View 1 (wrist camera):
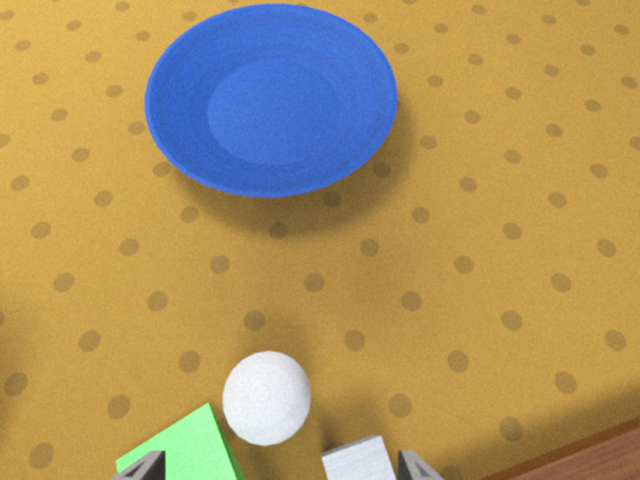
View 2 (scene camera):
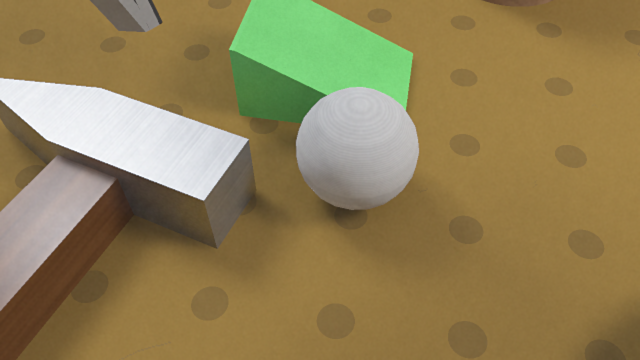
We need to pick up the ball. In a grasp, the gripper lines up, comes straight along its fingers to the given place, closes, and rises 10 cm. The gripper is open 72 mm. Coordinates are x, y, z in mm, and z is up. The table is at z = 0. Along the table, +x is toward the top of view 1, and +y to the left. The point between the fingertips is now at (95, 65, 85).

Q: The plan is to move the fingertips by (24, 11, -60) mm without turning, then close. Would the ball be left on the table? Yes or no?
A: No

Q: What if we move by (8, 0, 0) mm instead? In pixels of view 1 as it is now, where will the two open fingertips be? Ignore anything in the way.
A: (170, 445) and (395, 445)

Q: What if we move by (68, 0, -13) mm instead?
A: (202, 279) and (378, 280)

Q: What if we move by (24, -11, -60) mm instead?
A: (240, 400) and (393, 400)

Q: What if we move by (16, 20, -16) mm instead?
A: (133, 418) and (332, 418)

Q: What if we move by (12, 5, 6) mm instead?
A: (150, 433) and (383, 433)

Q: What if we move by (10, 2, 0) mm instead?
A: (165, 437) and (389, 438)
